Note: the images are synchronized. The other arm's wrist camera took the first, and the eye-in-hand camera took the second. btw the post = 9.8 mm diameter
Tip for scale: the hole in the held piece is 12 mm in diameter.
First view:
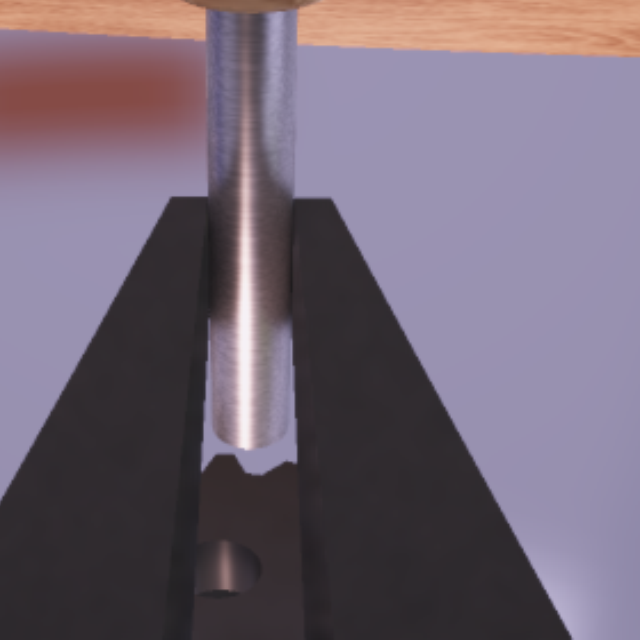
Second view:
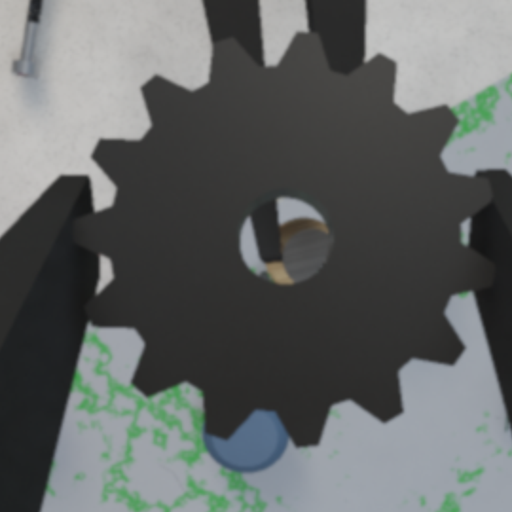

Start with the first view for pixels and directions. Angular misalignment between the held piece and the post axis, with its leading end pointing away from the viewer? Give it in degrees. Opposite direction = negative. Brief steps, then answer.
Leading end at (218, 568)
10 mm back along its center line: (219, 615)
If it were straight, that would be at (219, 612)
The difference has a component of 3.1 px toward the viewer
At about 5.07 px/mm, that's 3.1 / 5.07 = 0.6 mm
Its tail end leans asin(0.6 / 10) = 3° that way, so its leading end points away from the viewer
Final answer: 3
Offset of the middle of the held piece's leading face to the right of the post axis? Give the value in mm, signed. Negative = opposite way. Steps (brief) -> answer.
Leading end at (218, 568), post at (250, 424)
Gap along the axis ≈ 24.9 mm
Pushed straight on, it lands at (215, 438)
Its miss has a component of 35.0 px to the left
Scale that way ≈ 7.95 px/mm
Offset = 35.0 / 7.95 = 4.4 mm
Final answer: -4.4
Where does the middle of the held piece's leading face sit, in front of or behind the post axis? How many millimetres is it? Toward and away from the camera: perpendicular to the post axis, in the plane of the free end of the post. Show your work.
Leading end at (218, 568), post at (250, 424)
Gap along the axis ≈ 24.9 mm
Pushed straight on, it lands at (215, 438)
Its miss has a component of 14.4 px toward the viewer
Scale that way ≈ 5.01 px/mm
Offset = 14.4 / 5.01 = 2.9 mm
Final answer: In front, 2.9 mm
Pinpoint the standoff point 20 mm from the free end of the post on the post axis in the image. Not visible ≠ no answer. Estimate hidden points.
(249, 530)
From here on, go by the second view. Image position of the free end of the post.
(312, 258)
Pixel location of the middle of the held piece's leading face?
(284, 241)
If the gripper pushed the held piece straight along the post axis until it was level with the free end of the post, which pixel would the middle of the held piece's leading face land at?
(284, 242)
